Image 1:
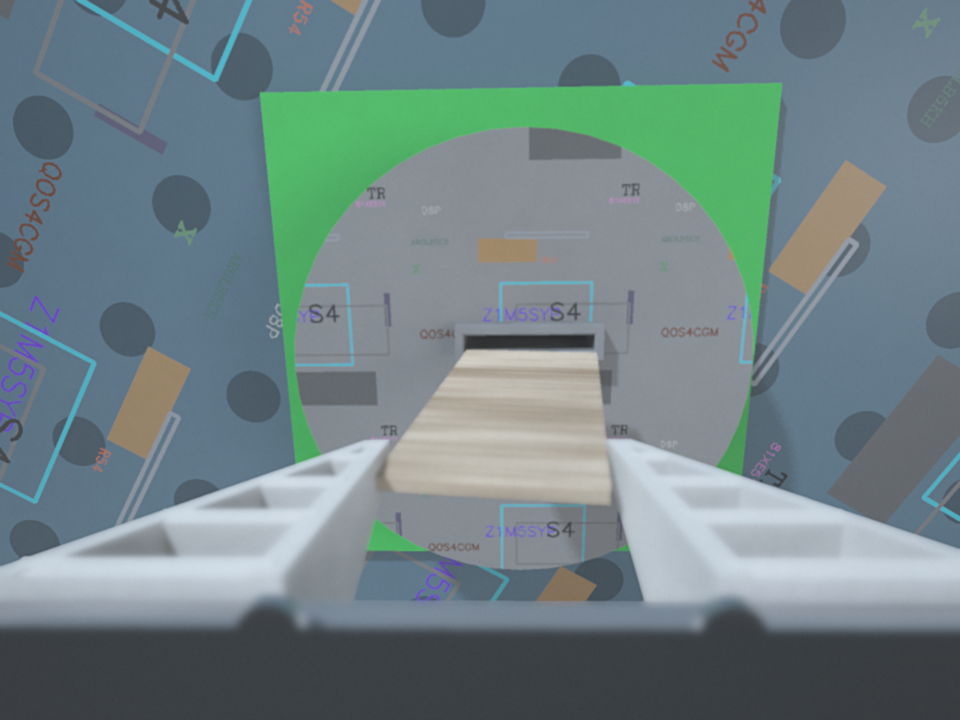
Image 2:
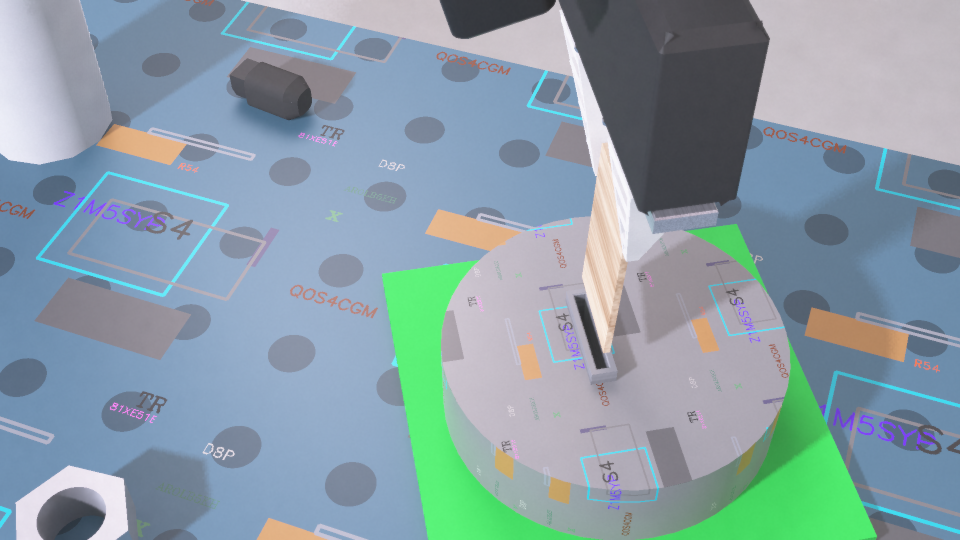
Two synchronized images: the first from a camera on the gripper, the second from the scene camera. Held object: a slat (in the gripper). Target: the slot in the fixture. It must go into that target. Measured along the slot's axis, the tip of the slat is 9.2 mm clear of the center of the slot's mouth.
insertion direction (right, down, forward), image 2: [0.00, 0.66, 0.75]
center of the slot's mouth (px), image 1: (529, 343)
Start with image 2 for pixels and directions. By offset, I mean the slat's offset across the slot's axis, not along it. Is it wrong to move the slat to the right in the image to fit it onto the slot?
Yes
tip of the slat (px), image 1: (530, 355)
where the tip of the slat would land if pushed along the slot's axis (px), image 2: (594, 329)
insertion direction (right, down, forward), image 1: [0.02, -0.26, 0.97]
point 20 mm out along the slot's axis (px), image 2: (594, 295)
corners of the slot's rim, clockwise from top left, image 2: (573, 294), (585, 293), (609, 366), (596, 368)
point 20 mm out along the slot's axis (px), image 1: (533, 362)
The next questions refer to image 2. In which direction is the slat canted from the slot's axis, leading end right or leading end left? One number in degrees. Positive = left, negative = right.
2
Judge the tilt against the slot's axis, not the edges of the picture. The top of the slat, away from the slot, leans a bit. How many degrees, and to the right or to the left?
2° to the right
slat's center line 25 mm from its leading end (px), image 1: (522, 382)
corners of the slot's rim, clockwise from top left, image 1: (463, 335), (595, 334), (594, 351), (464, 352)
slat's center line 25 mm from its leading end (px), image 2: (602, 276)
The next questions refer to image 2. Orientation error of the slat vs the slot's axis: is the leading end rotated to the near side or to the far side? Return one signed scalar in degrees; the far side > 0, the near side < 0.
7
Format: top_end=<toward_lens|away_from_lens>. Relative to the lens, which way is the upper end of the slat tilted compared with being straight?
top_end=toward_lens
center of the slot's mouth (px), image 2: (591, 329)
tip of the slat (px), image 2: (595, 314)
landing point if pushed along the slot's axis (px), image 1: (529, 347)
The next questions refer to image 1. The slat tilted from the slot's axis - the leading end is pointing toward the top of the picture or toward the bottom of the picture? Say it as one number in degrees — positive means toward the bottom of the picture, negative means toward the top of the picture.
0
